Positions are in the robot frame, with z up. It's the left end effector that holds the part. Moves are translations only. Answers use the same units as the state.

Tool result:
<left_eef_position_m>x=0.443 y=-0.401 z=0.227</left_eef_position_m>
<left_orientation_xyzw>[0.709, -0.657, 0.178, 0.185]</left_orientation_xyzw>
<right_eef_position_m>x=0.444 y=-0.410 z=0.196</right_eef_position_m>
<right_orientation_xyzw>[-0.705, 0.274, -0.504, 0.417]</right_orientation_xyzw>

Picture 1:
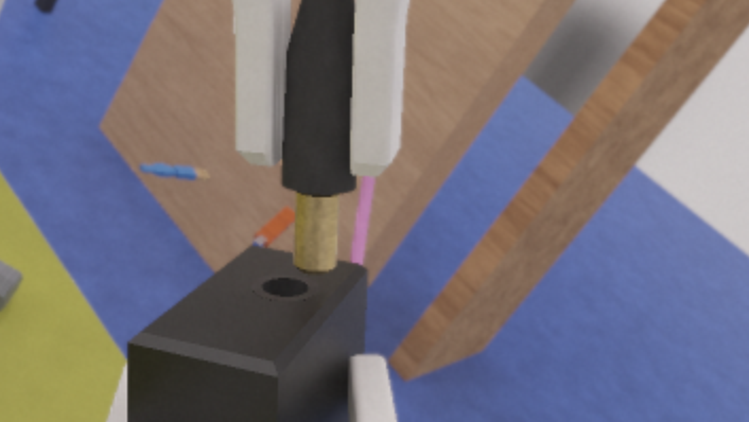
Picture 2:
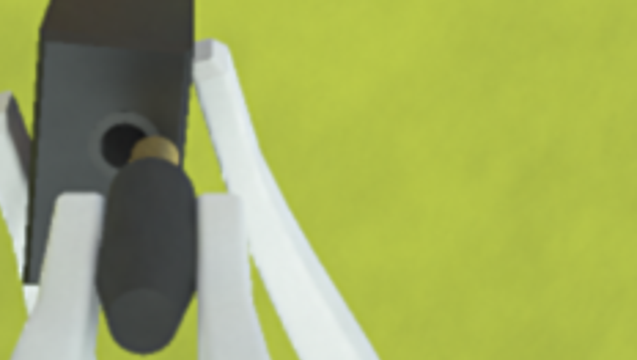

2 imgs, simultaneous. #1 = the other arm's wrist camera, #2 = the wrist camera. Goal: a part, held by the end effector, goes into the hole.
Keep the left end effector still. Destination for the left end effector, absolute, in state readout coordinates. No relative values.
x=0.443 y=-0.401 z=0.227
